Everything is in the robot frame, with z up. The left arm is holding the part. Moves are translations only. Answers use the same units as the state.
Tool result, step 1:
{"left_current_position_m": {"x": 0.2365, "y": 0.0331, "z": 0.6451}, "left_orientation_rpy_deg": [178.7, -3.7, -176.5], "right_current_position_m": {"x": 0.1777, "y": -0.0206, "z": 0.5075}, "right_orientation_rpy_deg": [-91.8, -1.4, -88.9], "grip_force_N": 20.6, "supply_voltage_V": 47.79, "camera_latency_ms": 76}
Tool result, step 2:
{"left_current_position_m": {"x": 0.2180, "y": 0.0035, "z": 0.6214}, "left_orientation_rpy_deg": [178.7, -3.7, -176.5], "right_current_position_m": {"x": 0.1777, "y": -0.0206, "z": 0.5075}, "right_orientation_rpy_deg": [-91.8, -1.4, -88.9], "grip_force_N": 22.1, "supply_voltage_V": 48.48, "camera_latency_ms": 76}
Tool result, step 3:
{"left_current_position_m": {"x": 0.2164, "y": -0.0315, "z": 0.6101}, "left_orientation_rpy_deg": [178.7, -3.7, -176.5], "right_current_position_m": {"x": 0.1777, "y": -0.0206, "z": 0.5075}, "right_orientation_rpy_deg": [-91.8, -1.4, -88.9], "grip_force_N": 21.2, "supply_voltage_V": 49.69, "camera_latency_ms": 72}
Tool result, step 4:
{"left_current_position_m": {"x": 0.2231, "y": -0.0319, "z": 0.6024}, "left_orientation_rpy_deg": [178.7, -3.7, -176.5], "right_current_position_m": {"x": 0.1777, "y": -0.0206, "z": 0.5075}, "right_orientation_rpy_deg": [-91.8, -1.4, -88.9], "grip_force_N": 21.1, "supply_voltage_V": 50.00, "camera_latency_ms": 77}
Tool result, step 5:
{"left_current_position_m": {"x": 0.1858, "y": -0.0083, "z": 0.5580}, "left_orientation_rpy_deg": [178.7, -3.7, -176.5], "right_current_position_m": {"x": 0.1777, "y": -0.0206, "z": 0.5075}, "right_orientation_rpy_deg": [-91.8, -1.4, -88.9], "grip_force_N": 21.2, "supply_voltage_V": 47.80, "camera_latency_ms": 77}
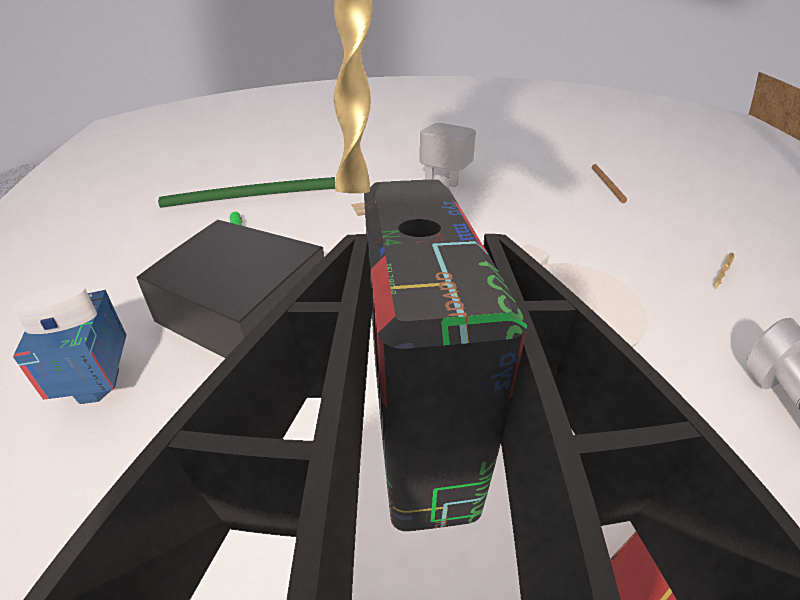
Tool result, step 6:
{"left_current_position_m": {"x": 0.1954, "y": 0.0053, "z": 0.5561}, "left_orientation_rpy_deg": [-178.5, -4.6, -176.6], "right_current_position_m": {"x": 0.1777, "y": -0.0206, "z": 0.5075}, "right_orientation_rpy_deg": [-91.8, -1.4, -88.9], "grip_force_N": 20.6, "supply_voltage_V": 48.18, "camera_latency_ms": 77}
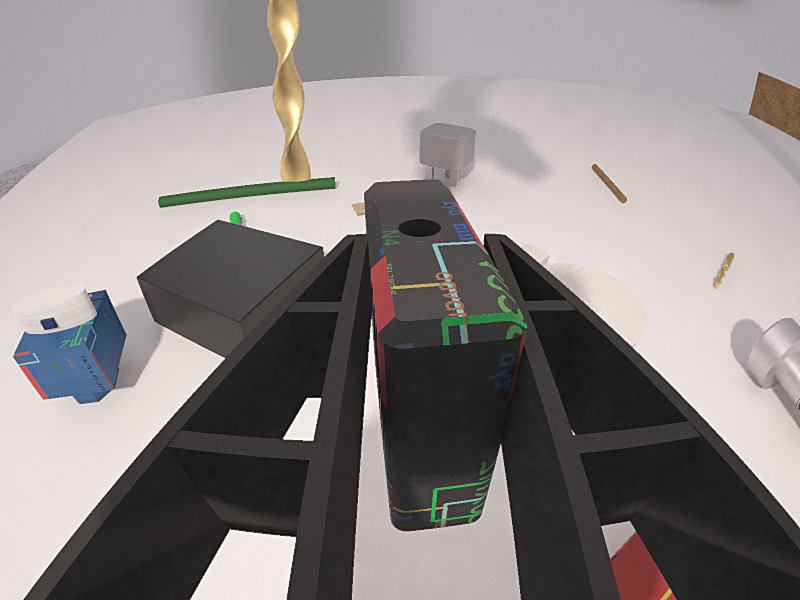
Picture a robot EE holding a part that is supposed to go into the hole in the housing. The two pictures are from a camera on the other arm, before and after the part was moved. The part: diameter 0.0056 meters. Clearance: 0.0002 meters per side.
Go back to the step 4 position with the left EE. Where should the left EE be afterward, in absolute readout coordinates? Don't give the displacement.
{"x": 0.2231, "y": -0.0319, "z": 0.6024}
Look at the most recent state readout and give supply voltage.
48.18 V
